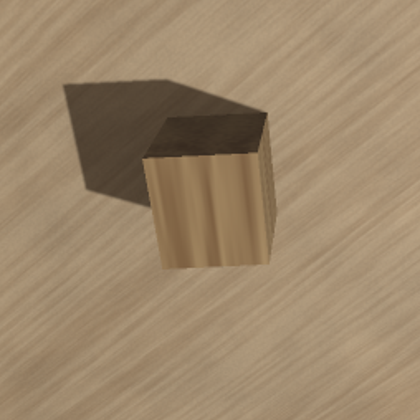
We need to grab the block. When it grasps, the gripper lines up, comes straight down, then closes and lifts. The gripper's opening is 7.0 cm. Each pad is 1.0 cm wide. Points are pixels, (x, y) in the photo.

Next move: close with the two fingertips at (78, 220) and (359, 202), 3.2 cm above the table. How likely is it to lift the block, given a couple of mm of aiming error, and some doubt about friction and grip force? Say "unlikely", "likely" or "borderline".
borderline
